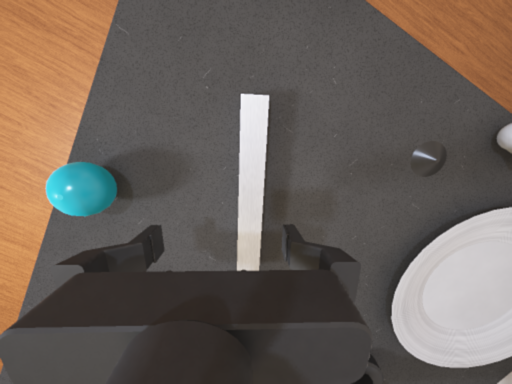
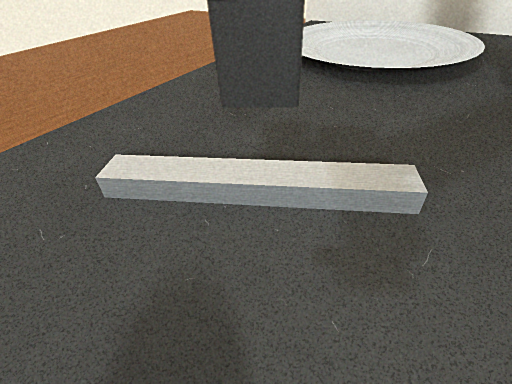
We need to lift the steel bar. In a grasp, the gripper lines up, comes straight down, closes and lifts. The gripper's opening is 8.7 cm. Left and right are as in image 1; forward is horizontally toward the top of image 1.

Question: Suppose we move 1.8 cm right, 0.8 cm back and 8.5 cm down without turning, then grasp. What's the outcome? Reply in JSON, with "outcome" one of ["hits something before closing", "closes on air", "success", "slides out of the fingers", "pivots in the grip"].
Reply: {"outcome": "success"}

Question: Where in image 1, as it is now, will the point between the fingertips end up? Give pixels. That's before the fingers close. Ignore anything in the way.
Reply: [248, 207]

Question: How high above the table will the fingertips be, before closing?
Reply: 0.4 cm

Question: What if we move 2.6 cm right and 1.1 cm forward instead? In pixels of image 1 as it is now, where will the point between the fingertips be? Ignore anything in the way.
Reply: [258, 222]

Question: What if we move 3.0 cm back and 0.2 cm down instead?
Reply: [225, 270]
